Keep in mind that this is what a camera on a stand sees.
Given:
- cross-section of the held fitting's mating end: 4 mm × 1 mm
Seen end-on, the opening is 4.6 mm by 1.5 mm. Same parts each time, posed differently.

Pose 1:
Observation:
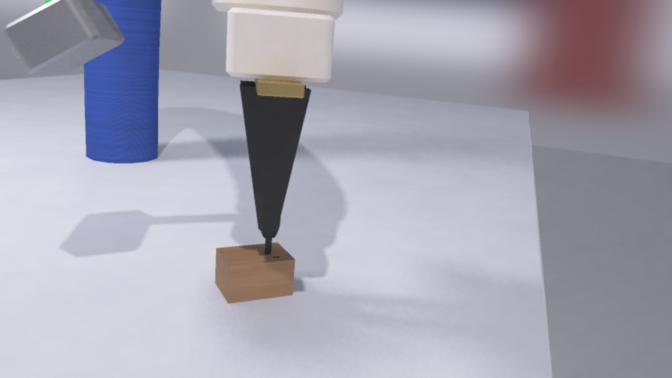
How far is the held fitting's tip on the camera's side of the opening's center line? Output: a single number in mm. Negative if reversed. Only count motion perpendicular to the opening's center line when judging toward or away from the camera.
-2
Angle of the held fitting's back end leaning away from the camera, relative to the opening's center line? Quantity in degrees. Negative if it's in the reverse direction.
-2
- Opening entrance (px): (276, 257)
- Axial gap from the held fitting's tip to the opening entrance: 1 mm

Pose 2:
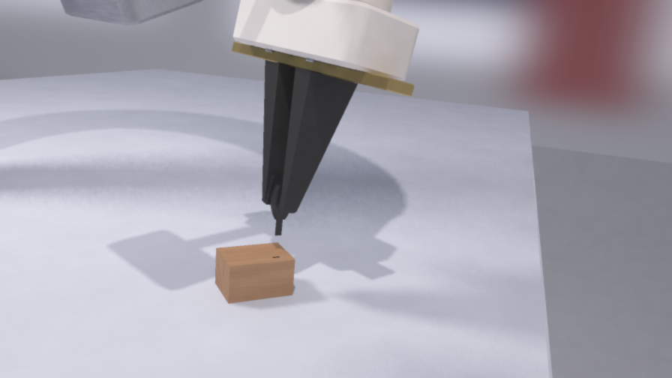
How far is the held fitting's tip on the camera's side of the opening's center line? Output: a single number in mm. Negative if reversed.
-8
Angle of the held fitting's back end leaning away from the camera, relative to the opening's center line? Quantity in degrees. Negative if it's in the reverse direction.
-3
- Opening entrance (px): (276, 257)
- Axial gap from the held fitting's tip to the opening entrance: 10 mm

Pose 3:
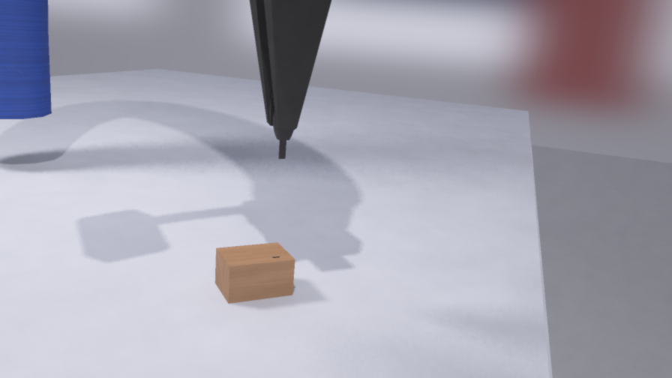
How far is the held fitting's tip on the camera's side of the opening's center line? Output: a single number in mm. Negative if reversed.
0
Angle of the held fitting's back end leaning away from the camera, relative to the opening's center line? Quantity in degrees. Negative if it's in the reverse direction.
0
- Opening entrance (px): (276, 257)
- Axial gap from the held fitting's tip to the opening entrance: 58 mm

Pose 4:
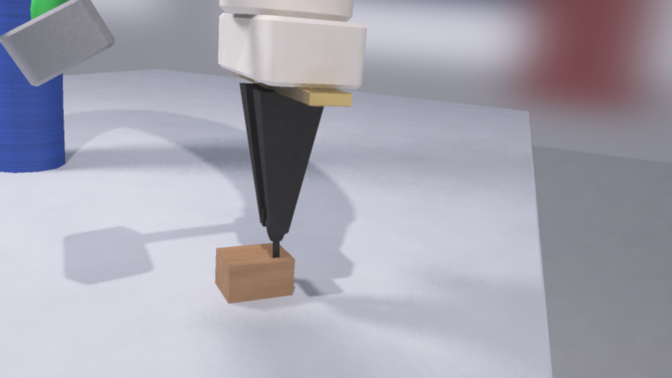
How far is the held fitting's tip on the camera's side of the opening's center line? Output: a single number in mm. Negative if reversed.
0
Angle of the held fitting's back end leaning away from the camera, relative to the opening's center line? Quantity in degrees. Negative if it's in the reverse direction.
-3
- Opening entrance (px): (276, 257)
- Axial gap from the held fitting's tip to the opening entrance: 0 mm
